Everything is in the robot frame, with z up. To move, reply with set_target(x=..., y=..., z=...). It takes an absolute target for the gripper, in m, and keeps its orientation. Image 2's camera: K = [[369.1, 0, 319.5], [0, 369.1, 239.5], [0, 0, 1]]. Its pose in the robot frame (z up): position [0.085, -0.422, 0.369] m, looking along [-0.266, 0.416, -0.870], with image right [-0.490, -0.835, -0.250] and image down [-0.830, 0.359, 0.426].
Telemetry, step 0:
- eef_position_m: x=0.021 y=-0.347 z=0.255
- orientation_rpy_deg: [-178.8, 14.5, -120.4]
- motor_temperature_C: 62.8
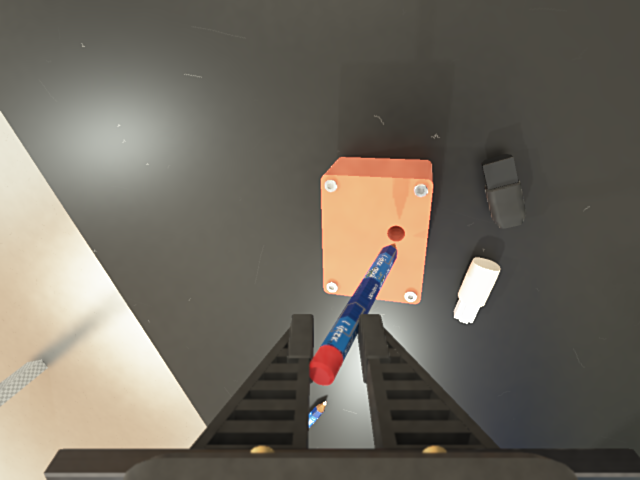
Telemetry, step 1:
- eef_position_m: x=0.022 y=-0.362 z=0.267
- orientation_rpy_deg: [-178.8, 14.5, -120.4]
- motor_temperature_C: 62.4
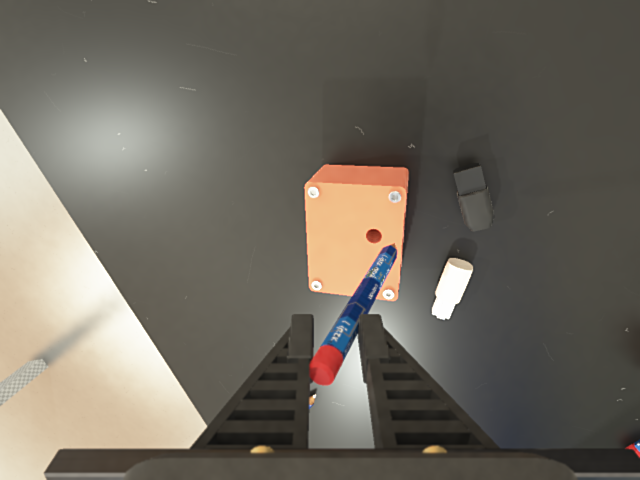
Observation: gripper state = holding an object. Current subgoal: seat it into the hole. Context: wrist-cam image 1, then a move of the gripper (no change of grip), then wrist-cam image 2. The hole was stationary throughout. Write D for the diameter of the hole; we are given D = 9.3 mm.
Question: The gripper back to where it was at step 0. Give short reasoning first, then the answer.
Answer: Now at x=0.022 y=-0.362 z=0.267
Move by x=-0.001 y=0.015 z=-0.012
x: 0.022 - 0.001 = 0.021
y: -0.362 + 0.015 = -0.347
z: 0.267 - 0.012 = 0.255
Answer: set_target(x=0.021, y=-0.347, z=0.255)
